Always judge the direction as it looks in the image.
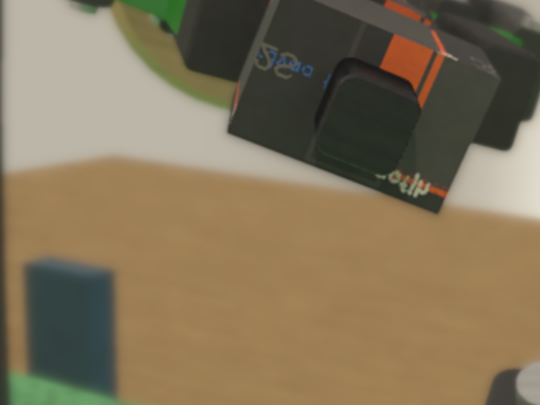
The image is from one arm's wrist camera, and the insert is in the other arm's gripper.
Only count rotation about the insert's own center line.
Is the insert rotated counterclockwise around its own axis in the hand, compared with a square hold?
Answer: no
